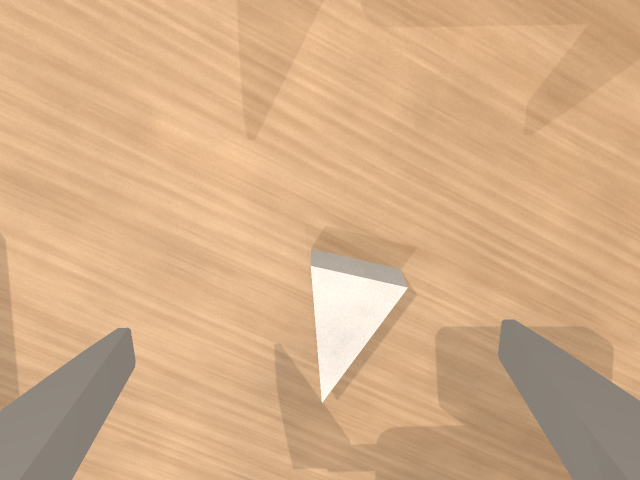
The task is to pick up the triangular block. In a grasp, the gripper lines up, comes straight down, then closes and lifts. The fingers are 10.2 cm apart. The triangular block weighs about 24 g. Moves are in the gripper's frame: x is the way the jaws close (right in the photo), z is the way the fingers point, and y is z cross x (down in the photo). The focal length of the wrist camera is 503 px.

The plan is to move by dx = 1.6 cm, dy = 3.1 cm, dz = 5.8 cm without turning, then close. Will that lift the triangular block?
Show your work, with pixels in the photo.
Open fingertips: (230, 336) and (480, 330)
Their height above the table: 3.0 cm
Way in: clear.
Between the pads: nothing. They close 1.0 cm short of it.
Answer: No.
